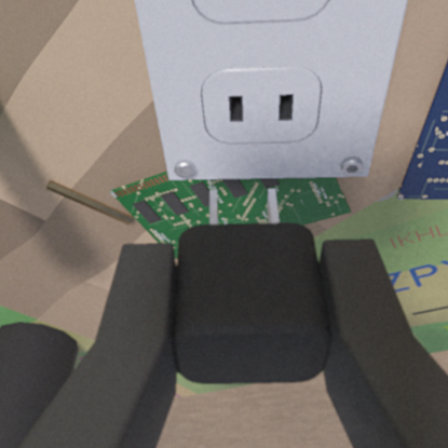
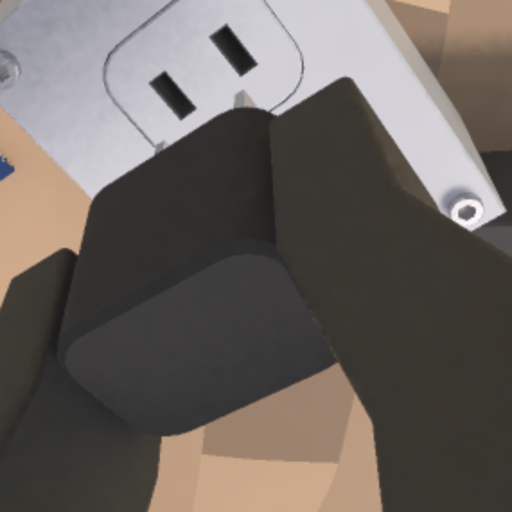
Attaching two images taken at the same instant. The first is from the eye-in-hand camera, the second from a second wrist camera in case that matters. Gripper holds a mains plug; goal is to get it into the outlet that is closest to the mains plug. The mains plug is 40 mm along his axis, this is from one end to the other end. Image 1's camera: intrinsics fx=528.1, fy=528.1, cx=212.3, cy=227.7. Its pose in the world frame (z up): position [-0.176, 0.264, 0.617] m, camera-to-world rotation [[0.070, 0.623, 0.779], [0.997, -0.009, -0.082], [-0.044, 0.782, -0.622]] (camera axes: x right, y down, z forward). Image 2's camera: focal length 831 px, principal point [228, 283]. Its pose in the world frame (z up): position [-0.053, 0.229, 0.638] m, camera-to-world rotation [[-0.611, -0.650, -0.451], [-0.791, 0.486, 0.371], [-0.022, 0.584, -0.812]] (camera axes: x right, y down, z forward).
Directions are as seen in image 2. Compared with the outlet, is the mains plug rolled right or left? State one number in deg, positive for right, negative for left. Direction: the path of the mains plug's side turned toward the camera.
2

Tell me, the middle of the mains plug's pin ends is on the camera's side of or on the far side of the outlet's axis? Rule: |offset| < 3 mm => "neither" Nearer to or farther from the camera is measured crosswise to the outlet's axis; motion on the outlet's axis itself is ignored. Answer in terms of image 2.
camera's side

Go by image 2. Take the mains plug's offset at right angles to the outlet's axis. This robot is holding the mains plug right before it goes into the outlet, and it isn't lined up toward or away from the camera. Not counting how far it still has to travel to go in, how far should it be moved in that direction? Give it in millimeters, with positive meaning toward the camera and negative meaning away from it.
-3.9 mm

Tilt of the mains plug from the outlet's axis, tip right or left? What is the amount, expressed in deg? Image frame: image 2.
left, 1 deg

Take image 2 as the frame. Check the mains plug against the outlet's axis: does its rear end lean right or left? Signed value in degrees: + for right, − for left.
1

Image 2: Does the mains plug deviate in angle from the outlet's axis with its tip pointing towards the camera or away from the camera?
towards
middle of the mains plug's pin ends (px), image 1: [242, 198]
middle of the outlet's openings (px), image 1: [260, 108]
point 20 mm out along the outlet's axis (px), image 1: [261, 163]
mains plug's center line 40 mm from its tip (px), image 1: [251, 359]
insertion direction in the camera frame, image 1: [0.04, -0.78, 0.62]
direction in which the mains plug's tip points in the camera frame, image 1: [0.00, -0.73, 0.69]
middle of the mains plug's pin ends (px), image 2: [213, 133]
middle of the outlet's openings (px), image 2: [202, 73]
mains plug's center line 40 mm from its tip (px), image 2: [202, 353]
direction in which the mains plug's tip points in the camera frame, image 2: [0.01, -0.66, 0.75]
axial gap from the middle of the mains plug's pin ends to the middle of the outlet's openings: 29.9 mm
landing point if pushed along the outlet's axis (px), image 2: [220, 52]
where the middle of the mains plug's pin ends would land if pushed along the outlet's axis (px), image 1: [243, 112]

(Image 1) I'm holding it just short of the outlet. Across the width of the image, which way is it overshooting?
To the left.

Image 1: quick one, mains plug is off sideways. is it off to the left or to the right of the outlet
to the left
